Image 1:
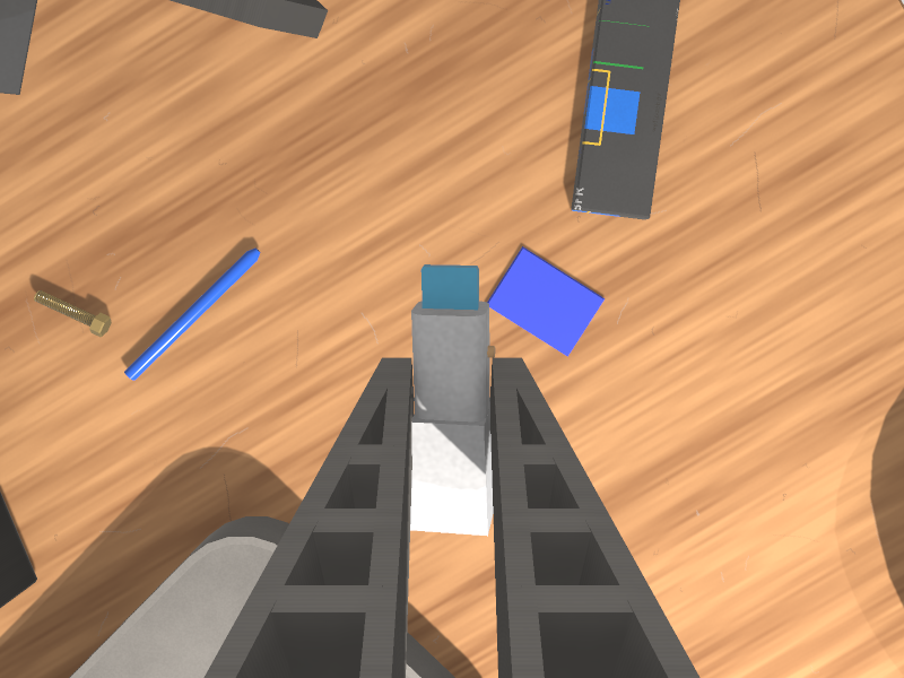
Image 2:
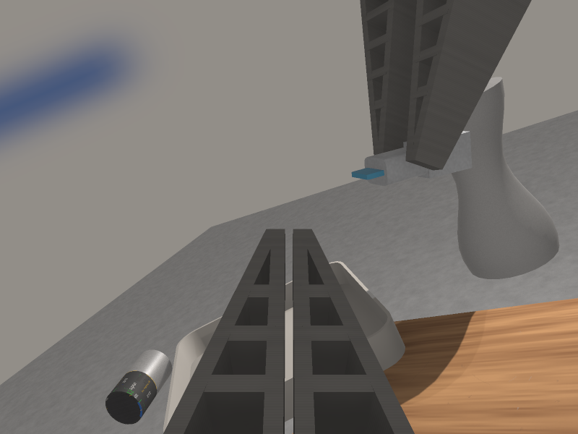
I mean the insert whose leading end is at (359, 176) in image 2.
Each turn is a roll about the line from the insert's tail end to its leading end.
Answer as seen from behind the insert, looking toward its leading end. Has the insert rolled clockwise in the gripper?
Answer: no
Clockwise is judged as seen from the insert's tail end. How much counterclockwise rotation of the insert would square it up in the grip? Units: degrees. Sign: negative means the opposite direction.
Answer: -9.5
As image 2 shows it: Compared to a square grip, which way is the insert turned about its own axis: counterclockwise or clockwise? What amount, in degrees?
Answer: clockwise, 9.5 deg
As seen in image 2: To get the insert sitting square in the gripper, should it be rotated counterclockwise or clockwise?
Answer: counterclockwise
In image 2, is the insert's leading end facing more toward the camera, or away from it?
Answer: toward
